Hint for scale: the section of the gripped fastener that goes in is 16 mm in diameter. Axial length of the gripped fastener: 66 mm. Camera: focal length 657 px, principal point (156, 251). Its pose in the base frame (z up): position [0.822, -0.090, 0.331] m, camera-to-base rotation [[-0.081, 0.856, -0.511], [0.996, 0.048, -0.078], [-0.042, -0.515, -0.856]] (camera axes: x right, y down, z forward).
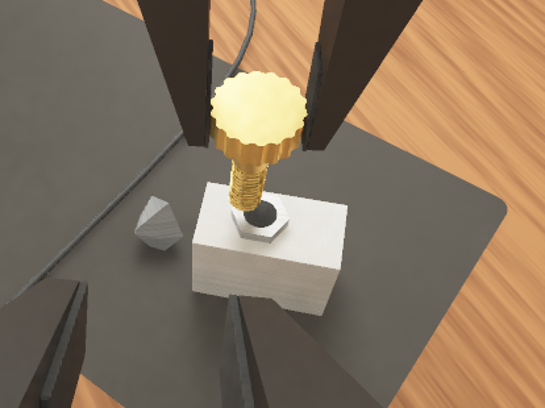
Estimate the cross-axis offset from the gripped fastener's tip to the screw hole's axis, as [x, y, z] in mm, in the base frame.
[-0.2, 8.7, 0.0]
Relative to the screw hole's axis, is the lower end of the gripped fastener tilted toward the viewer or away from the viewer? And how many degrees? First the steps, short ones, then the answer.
If it were straight, the gripped fastener would be seen about 36° from end-on
It's seen about 33° from end-on
Its upper end leans 36 - 33 = 3° toward the viewer, so its lower end points away from the viewer
Answer: away, 3°
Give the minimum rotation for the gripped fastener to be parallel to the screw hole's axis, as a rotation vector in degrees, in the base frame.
[1, -3, 0]
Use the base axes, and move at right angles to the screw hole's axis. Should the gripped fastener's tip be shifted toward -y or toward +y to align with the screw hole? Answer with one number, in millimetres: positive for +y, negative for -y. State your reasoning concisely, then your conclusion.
Move to the right ≈ 8.6 mm, along [0.11, 0.99, 0.00]
Move away from the viewer ≈ 1.2 mm, along [-0.99, 0.11, 0.00]
y: 8.6 × 0.99 + 1.2 × 0.11 = 8.6 mm
Answer: 8.6
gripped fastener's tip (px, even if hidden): (244, 198)
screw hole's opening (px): (260, 213)
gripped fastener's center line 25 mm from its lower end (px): (249, 167)
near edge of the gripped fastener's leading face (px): (242, 210)
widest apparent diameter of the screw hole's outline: 34 px
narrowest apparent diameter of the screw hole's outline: 27 px
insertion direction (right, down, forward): [0.04, 0.51, 0.86]
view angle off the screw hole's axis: 35°
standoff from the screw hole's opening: 12.7 mm
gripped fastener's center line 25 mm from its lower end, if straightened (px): (248, 165)
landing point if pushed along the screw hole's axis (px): (242, 213)
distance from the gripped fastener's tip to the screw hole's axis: 8.7 mm
